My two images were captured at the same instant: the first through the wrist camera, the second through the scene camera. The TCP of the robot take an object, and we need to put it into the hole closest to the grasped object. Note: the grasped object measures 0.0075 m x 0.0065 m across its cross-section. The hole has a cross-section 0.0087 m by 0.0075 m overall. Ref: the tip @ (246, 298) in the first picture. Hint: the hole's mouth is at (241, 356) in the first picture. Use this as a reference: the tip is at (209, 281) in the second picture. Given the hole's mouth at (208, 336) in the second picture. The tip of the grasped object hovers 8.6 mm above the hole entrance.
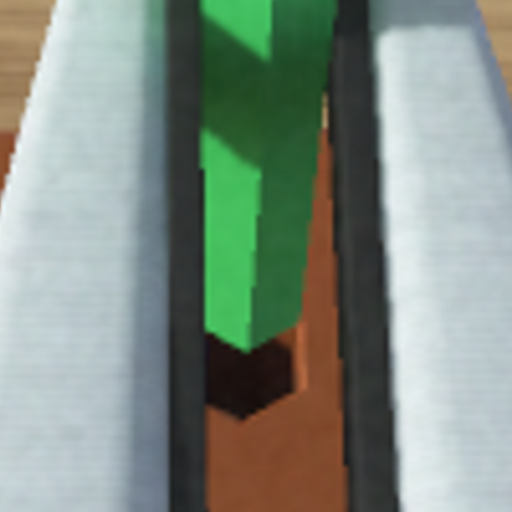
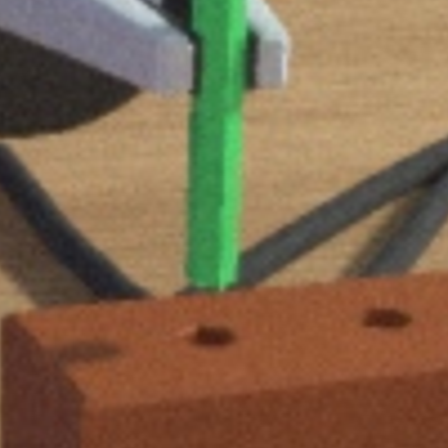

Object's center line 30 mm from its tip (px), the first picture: (262, 42)
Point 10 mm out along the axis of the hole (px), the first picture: (245, 288)
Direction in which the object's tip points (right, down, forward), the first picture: [-0.03, 0.54, 0.84]
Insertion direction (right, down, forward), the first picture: [-0.03, 0.54, 0.84]
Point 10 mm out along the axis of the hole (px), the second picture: (210, 271)
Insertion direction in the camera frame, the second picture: [-0.07, 0.86, 0.50]
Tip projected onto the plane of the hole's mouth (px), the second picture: (207, 336)
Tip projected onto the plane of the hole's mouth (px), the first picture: (242, 356)

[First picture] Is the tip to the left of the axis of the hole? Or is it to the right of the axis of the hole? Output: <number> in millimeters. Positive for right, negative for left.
0.1
